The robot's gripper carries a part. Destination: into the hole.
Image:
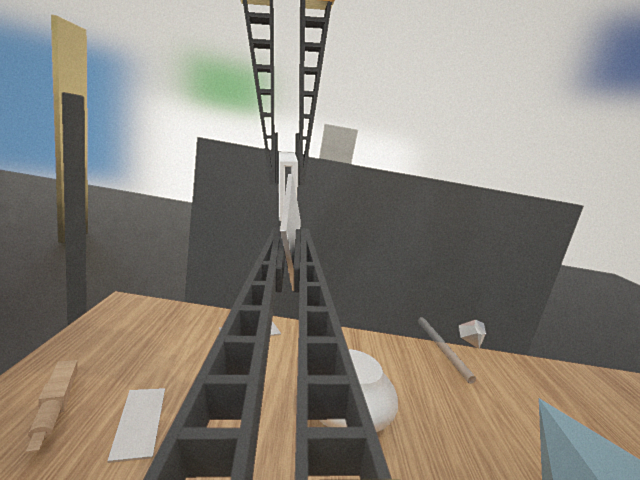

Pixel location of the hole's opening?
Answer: (288, 191)
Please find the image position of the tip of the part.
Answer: (294, 197)
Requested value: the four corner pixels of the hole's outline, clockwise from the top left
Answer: (285, 166), (291, 166), (291, 215), (284, 215)
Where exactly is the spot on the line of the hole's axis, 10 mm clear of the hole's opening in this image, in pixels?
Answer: (288, 196)
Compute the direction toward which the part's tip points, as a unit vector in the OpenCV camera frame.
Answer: [-0.04, -0.47, 0.88]
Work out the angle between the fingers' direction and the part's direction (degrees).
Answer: 0
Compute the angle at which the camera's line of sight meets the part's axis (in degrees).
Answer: 21
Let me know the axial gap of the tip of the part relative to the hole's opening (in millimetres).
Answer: 7.6
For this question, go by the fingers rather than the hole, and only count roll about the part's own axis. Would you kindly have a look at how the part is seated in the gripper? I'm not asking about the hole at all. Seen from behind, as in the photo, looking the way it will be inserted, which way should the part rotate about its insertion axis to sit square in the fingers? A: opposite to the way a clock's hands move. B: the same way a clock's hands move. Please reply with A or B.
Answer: B
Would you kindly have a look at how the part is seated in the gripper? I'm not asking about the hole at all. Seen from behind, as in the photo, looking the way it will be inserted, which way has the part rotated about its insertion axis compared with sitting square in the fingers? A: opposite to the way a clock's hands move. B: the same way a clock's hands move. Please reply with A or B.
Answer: A
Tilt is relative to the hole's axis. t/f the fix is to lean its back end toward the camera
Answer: true
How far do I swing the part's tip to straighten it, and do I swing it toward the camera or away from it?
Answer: 4°, away from the camera
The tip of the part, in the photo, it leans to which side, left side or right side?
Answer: right
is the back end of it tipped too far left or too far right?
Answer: left
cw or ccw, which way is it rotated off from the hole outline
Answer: ccw
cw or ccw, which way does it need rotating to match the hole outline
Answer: cw
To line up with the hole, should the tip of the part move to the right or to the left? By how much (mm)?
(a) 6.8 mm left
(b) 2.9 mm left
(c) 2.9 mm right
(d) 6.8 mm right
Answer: b
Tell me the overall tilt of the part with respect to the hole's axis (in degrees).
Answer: 7
